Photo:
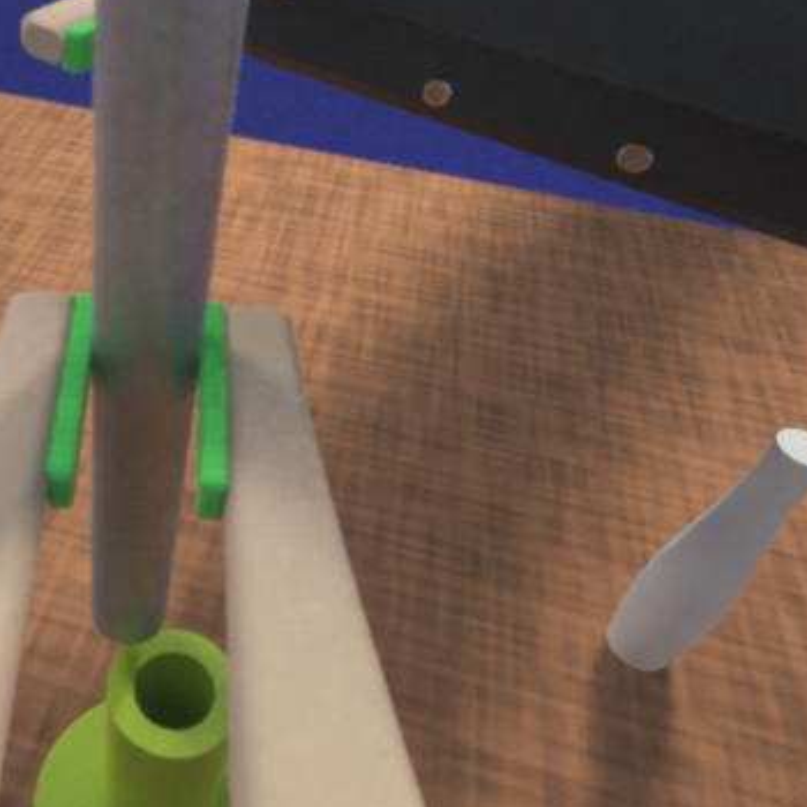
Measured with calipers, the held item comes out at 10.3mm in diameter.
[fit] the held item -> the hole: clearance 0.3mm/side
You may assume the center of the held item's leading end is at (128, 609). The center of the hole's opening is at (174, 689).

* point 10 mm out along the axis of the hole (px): (180, 651)
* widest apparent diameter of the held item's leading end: 76 px
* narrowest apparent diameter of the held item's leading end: 68 px

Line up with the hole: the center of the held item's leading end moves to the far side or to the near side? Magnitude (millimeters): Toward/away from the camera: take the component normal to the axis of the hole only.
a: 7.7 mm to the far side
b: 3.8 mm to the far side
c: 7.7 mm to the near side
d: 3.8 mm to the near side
c

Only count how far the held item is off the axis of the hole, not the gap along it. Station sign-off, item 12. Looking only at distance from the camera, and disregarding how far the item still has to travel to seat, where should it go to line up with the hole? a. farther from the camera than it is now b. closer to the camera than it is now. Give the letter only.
b

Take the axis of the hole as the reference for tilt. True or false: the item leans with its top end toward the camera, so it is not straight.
True
